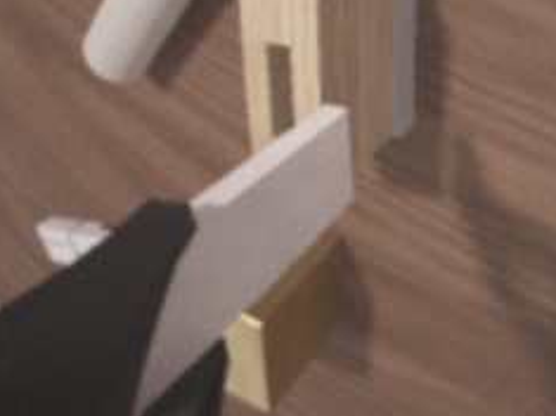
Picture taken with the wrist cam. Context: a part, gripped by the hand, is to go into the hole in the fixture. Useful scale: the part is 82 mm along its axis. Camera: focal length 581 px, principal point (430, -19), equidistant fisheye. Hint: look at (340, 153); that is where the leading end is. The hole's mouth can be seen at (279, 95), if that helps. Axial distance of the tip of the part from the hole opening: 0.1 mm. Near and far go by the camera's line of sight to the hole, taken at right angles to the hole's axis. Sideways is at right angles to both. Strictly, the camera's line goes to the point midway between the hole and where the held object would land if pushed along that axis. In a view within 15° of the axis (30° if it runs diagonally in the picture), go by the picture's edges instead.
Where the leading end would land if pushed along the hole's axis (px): (340, 153)
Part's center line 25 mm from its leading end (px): (273, 212)
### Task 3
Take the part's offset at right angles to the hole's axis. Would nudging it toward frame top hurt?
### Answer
No
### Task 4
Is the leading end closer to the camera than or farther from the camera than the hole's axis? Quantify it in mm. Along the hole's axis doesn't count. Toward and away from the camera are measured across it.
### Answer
4 mm closer
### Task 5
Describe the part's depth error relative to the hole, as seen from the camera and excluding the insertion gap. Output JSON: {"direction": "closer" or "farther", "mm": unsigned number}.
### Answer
{"direction": "closer", "mm": 4}
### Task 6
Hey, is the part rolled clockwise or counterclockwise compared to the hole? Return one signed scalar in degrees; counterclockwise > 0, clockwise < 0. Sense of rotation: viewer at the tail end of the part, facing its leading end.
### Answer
1
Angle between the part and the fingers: 21 degrees
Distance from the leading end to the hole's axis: 18 mm
